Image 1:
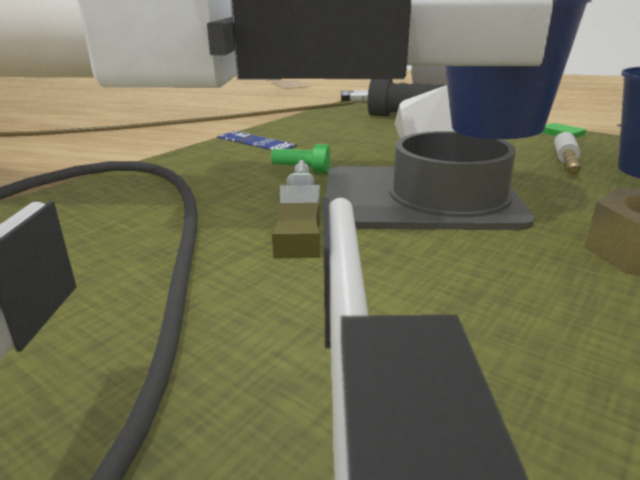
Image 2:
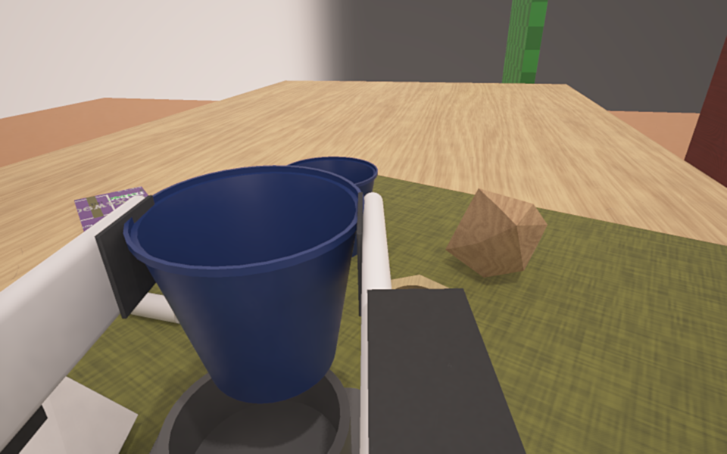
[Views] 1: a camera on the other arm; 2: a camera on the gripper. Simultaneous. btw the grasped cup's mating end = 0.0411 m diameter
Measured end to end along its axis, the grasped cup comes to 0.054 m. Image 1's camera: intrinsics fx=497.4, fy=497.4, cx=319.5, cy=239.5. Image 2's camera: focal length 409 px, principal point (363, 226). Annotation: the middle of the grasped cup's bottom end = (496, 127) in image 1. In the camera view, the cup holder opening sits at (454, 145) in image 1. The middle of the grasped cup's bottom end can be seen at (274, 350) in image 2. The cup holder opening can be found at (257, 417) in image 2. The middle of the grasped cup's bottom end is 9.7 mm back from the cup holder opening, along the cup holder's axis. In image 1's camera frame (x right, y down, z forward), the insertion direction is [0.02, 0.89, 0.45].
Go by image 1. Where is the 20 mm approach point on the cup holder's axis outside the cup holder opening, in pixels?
(458, 103)
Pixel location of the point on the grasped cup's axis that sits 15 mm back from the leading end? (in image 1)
(500, 94)
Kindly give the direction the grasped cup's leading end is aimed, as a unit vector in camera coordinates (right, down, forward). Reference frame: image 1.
[0.06, 0.89, 0.45]
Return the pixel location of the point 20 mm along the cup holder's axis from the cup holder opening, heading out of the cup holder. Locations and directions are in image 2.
(248, 369)
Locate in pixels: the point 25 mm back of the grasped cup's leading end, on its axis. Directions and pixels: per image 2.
(264, 290)
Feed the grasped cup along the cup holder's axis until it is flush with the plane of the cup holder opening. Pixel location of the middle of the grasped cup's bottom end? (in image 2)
(277, 372)
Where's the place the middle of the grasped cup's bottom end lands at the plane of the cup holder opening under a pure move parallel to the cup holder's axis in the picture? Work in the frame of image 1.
(493, 147)
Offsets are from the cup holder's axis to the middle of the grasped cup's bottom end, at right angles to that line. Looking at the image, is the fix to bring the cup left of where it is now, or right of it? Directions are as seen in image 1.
The fix is to bring it left.
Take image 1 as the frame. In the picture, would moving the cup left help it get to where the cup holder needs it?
Yes
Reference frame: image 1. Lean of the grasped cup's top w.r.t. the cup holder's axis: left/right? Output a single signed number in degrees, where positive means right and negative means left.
-2
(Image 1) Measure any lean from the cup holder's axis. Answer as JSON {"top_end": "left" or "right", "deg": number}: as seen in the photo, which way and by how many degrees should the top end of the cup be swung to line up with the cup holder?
{"top_end": "right", "deg": 2}
